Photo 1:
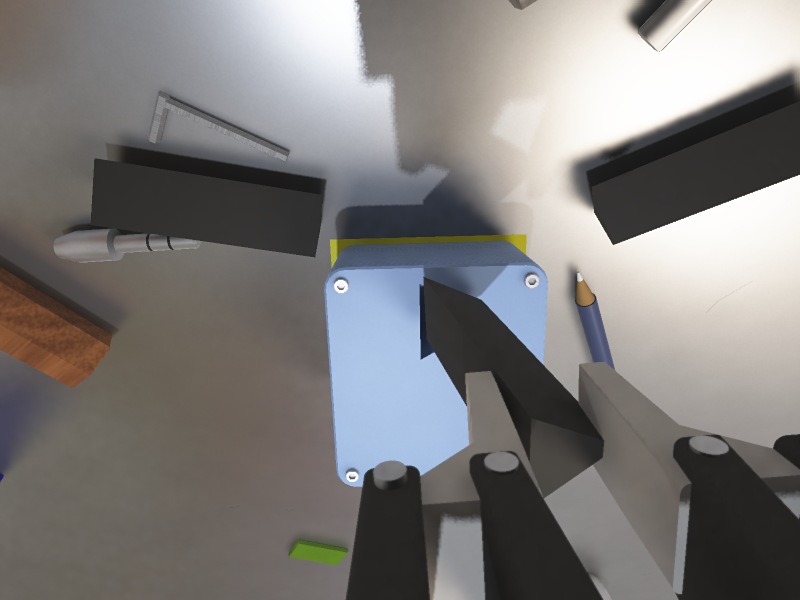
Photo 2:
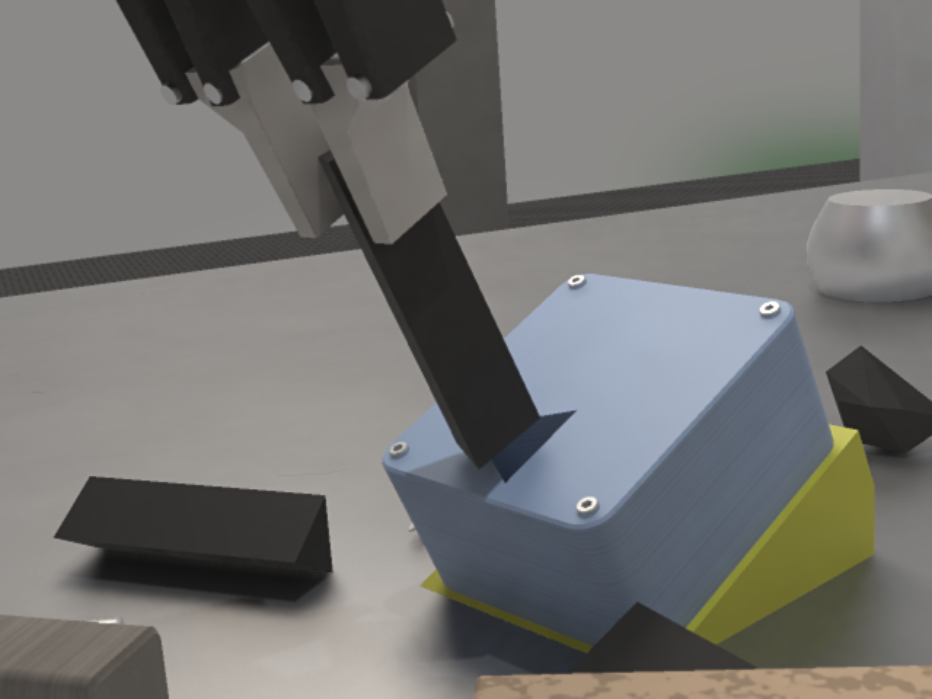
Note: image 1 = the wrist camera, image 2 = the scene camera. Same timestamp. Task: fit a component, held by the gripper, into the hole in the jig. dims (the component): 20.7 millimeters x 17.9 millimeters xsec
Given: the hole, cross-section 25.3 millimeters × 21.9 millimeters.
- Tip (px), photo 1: [444, 305]
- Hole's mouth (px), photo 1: [443, 322]
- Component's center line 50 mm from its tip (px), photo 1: [513, 396]
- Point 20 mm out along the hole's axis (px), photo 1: [449, 345]
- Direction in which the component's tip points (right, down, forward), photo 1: [-0.22, -0.38, 0.90]
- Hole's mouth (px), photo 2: [518, 439]
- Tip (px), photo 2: [492, 443]
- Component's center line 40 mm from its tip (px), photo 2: [412, 279]
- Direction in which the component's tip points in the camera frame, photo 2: [0.42, 0.87, 0.27]
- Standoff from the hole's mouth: 4.4 mm
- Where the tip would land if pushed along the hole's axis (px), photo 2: [499, 459]
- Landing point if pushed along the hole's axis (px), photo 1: [442, 301]
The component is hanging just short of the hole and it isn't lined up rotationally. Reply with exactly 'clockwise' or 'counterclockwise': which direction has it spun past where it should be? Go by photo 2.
counterclockwise
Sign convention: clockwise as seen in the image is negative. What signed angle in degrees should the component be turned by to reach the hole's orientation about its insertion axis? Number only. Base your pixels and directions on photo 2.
-3
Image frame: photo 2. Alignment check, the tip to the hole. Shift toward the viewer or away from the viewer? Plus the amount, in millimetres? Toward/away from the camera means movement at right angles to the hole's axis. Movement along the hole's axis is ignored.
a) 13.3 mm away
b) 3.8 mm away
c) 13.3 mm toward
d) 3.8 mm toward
b
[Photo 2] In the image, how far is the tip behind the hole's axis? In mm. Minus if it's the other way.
-3.8
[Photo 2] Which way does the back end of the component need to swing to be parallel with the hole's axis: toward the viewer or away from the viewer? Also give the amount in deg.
Toward, 14 degrees
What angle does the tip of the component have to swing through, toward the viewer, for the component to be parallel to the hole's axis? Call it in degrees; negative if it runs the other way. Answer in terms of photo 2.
-14
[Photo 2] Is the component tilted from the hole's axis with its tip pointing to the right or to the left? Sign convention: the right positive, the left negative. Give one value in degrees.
+1
